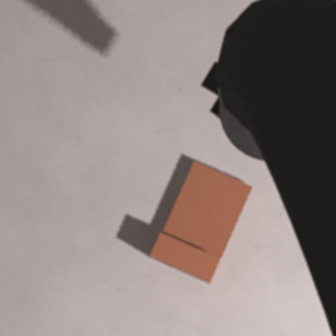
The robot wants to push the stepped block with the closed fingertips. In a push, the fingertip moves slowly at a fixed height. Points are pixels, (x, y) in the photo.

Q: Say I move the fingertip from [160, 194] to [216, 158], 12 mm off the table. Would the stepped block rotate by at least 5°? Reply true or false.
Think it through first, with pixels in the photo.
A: In the photo, it goes mostly right.
The center of mass is at [197, 231].
The push's line passes above the center of mass.
Pushing right, above the center of mass, turns it clockwise.
Answer: true
